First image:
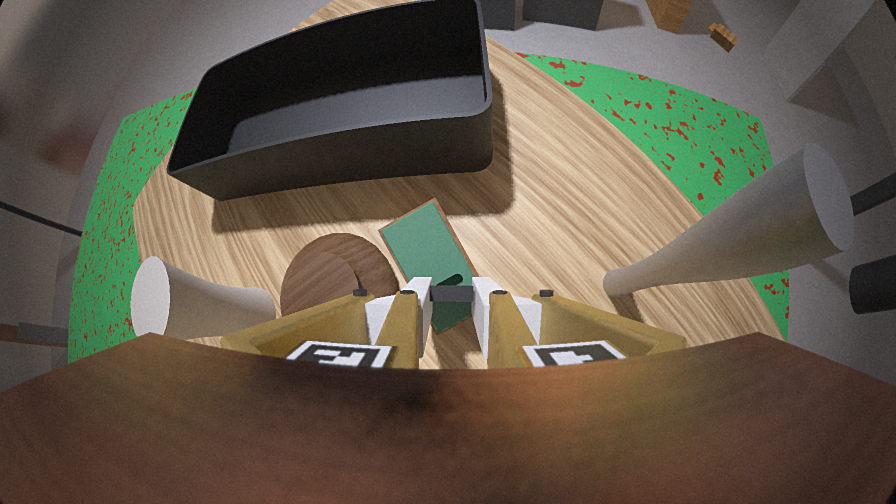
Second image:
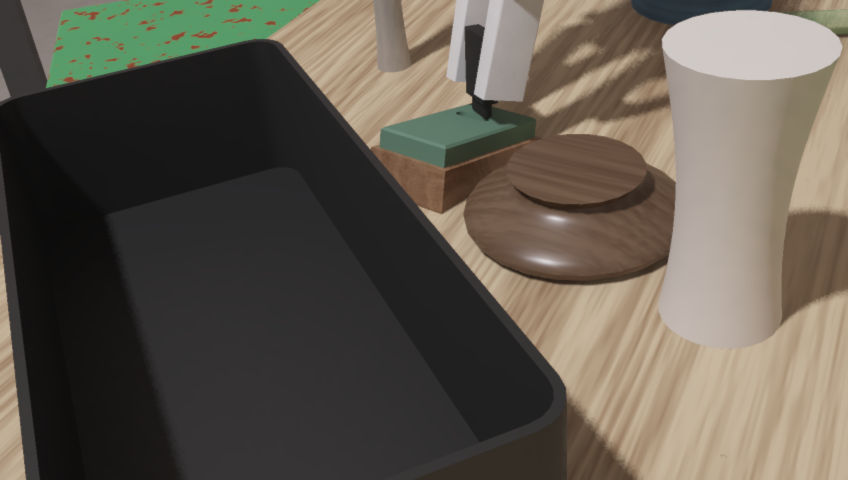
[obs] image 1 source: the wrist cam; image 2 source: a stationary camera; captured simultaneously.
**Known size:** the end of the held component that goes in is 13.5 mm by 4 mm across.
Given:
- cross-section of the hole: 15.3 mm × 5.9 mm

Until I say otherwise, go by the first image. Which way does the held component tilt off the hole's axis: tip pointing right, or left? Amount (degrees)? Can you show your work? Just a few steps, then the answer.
Tip at (453, 294)
30 mm back along its center line: (451, 293)
If it were straight, that would be at (454, 304)
The difference has a component of 3.0 px left
At about 2.46 px/mm, that's 3.0 / 2.46 = 1.2 mm
Its back end leans asin(1.2 / 30) = 2° that way, so its tip points right
So: right, 2°

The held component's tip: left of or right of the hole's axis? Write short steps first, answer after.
Tip at (453, 294), hole at (448, 284)
Gap along the axis ≈ 0.6 mm
Pushed straight in, it lands at (453, 294)
Its miss has a component of 4.6 px right
Scale that way ≈ 1.99 px/mm
Offset = 4.6 / 1.99 = 2.3 mm
So: right

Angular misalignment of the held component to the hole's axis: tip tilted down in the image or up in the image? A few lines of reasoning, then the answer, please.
Tip at (453, 294)
30 mm back along its center line: (451, 293)
If it were straight, that would be at (454, 304)
The difference has a component of 10.5 px up in the image
At about 2.43 px/mm, that's 10.5 / 2.43 = 4.3 mm
Its back end leans asin(4.3 / 30) = 8° that way, so its tip points down in the image
So: down

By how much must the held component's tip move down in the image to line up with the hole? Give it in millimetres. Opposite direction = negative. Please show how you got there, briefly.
Tip at (453, 294), hole at (448, 284)
Gap along the axis ≈ 0.6 mm
Pushed straight in, it lands at (453, 294)
Its miss has a component of 10.0 px down in the image
Scale that way ≈ 1.97 px/mm
Offset = 10.0 / 1.97 = 5.1 mm
So: -5.1

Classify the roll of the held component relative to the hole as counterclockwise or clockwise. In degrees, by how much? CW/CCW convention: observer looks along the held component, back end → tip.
clockwise, 29°

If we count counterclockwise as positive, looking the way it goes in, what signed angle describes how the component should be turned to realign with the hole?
29°
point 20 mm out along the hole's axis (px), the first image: (448, 288)
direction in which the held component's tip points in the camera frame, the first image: [0.06, 0.14, 0.99]
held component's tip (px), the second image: (482, 112)
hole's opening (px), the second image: (472, 116)
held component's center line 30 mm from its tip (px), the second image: (480, 39)
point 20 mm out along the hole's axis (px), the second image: (477, 66)
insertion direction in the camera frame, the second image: [-0.07, 0.91, 0.40]
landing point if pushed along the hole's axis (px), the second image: (481, 114)
